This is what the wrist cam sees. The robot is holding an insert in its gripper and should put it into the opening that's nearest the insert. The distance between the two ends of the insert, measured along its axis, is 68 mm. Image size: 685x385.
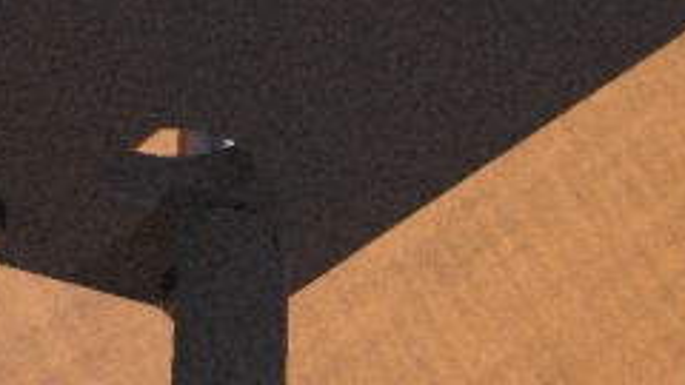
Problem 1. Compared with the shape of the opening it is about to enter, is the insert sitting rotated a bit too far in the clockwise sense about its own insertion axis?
No

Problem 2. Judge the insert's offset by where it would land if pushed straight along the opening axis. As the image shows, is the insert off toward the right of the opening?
Yes

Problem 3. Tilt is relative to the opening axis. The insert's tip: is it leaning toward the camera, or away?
away

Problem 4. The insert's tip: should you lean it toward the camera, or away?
toward

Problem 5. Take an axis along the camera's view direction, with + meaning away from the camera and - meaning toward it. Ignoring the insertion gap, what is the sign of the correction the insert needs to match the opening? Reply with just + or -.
-

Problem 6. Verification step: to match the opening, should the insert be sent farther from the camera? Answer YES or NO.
NO
